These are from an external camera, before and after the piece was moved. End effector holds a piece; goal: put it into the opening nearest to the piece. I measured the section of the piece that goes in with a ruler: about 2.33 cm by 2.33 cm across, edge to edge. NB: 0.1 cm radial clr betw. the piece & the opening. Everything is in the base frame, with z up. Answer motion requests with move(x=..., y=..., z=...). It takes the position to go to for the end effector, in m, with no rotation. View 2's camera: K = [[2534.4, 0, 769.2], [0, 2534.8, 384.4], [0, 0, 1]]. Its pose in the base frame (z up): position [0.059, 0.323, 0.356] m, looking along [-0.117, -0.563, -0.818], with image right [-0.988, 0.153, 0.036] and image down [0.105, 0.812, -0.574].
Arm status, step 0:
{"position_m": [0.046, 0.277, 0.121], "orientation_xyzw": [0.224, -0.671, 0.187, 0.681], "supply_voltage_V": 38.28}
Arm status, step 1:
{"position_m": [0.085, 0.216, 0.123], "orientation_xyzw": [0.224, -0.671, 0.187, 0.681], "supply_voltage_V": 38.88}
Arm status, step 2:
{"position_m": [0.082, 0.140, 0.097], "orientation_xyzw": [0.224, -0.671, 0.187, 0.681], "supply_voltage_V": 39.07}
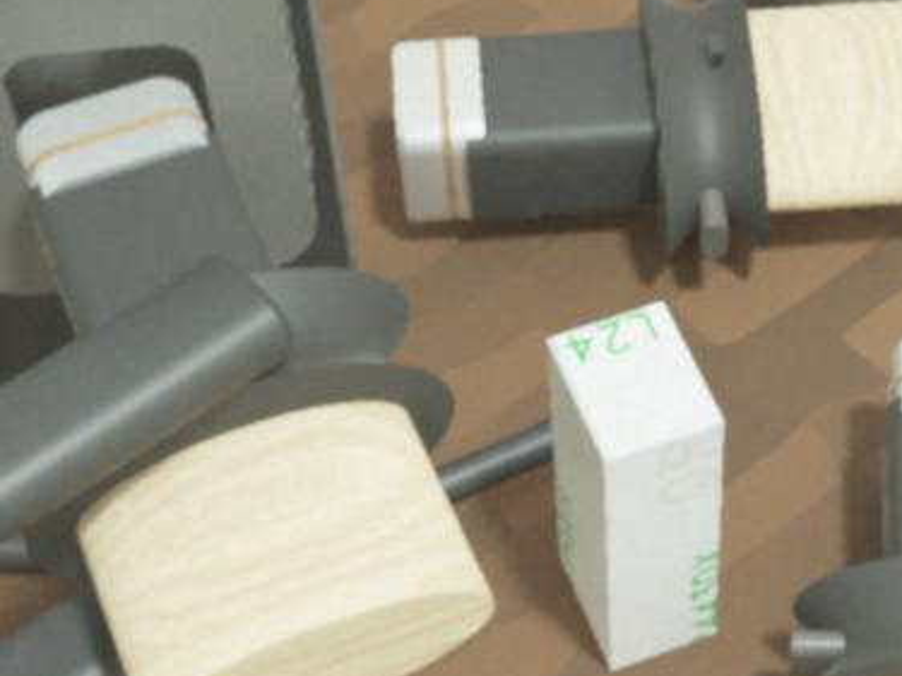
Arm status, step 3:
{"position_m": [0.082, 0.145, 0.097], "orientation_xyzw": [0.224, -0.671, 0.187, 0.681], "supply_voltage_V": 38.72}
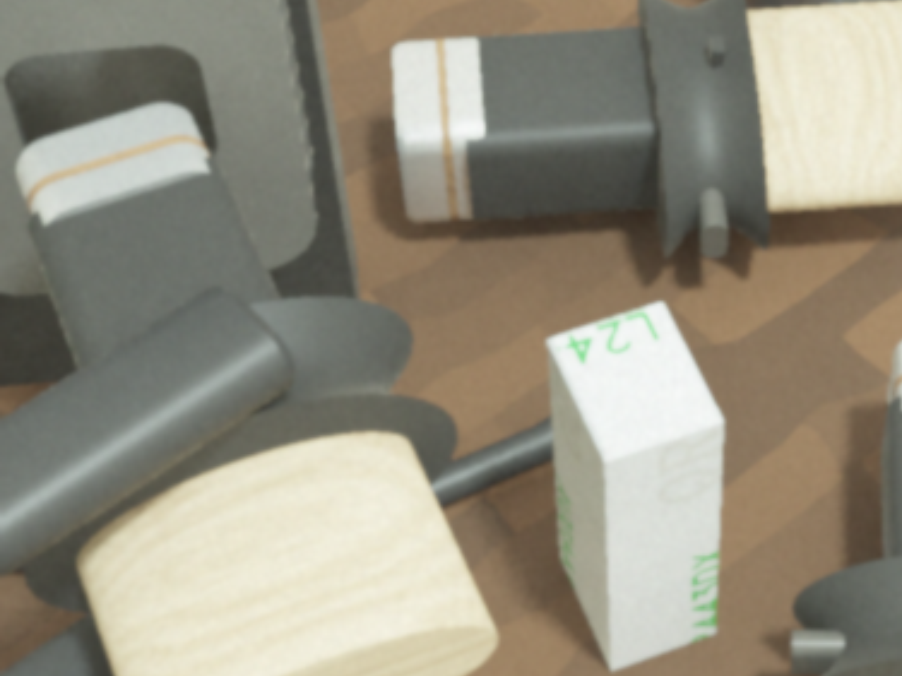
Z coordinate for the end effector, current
0.097
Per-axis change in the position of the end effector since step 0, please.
[0.036, -0.132, -0.024]
